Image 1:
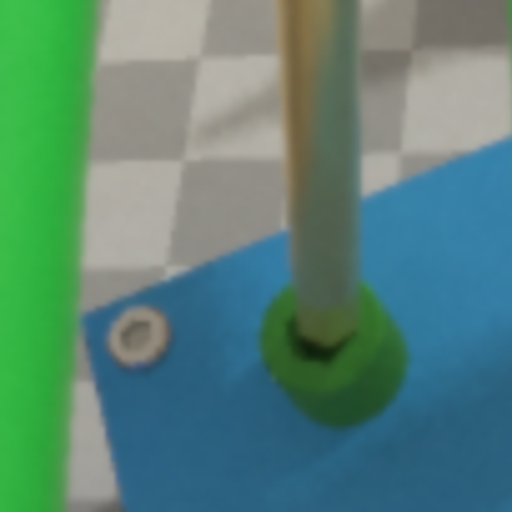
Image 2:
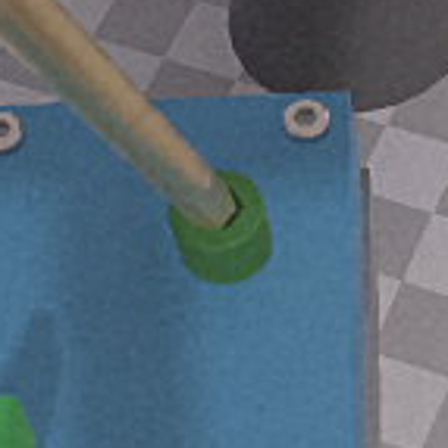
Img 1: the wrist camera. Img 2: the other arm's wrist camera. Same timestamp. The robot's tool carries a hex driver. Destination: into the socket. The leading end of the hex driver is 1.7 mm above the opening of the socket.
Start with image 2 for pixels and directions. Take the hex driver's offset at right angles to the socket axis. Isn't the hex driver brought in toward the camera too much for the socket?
Yes
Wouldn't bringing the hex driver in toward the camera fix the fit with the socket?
No
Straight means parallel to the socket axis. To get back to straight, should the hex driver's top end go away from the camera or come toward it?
Away
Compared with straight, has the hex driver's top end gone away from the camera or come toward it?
Toward
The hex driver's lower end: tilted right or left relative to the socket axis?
Right
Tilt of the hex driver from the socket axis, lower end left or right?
Right
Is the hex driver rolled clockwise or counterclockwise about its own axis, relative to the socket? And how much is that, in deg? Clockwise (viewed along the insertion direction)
12° clockwise
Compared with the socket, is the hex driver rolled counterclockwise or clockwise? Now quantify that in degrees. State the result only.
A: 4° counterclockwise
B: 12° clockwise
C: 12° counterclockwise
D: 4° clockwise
B
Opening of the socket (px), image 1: (319, 329)
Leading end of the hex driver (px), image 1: (326, 315)
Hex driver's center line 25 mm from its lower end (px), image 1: (323, 203)
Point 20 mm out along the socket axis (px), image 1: (247, 231)
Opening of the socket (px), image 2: (215, 207)
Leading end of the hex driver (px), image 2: (212, 208)
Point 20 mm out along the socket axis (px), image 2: (183, 101)
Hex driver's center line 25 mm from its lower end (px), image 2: (135, 128)
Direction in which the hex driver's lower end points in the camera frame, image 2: [0.15, 0.16, 0.98]
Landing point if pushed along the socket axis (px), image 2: (215, 216)
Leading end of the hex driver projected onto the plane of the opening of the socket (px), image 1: (332, 323)
